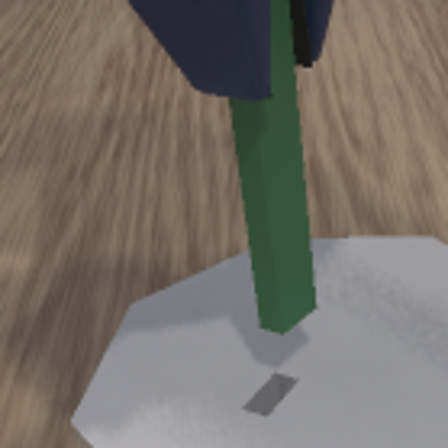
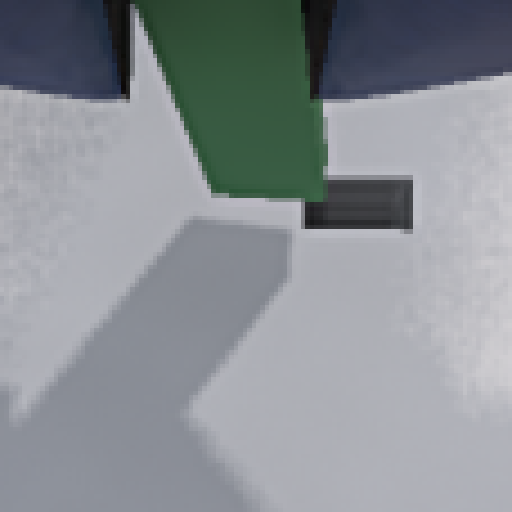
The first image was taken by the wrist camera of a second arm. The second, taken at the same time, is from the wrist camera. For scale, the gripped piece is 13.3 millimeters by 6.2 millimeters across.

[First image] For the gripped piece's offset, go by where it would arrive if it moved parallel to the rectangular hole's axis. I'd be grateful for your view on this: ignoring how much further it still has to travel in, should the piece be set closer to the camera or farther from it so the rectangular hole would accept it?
closer

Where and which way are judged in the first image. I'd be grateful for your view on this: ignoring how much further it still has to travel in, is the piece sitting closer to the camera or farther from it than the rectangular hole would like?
farther

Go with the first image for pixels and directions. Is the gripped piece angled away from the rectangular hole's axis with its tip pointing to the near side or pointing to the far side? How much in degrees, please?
4 degrees to the near side

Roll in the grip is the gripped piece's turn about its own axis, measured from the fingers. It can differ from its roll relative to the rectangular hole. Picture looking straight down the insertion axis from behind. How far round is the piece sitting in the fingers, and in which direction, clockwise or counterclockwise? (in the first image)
5° clockwise

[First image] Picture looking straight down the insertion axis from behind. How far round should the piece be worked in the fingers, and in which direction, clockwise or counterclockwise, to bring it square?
5° counterclockwise

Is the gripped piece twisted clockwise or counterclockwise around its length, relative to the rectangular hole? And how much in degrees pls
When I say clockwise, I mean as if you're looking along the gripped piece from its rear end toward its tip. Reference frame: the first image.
4 degrees clockwise
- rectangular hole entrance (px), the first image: [271, 394]
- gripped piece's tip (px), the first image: [289, 318]
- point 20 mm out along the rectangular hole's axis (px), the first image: [255, 323]
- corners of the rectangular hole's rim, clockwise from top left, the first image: [274, 372], [299, 379], [267, 416], [241, 409]
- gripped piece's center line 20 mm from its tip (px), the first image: [279, 237]
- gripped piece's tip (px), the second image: [270, 173]
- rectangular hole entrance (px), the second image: [358, 203]
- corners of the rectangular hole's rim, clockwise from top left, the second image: [303, 176], [412, 178], [413, 230], [303, 228]
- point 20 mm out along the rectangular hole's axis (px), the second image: [374, 159]
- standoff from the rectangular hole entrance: 13.5 mm
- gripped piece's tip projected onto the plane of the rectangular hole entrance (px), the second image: [266, 201]
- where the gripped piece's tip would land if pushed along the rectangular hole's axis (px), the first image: [297, 364]
